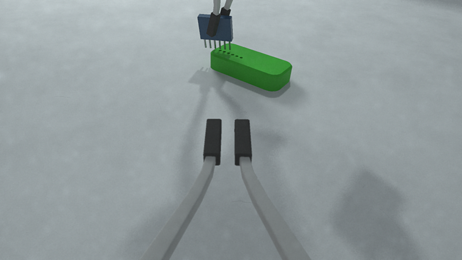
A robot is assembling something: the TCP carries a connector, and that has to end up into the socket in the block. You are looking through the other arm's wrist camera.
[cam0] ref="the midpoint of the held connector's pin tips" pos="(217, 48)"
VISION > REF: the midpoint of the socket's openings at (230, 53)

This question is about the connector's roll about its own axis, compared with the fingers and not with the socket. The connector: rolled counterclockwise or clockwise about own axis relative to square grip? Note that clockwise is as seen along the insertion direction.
Counterclockwise
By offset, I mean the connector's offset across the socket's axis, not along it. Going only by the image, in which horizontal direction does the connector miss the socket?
Leftward
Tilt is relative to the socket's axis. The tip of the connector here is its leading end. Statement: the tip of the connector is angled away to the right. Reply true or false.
true
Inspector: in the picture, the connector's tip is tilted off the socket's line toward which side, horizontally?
Right
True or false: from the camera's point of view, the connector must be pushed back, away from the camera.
False
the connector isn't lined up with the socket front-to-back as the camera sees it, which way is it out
back, away from the camera
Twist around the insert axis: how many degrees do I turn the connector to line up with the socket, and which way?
22°, clockwise
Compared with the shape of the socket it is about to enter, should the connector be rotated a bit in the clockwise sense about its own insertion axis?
Yes
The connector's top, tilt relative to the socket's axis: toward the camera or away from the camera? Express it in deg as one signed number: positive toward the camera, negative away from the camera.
10
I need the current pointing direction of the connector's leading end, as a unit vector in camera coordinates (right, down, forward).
[0.06, 0.66, 0.75]
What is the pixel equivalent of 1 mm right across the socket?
1.0
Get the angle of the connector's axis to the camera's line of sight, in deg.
57 deg
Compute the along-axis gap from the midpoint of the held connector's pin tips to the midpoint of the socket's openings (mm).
1 mm
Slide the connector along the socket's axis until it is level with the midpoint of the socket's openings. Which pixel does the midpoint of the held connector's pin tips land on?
(217, 49)
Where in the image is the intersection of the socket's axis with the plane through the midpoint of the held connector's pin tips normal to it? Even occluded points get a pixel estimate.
(230, 52)
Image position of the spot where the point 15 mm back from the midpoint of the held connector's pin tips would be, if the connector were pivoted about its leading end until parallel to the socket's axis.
(218, 33)
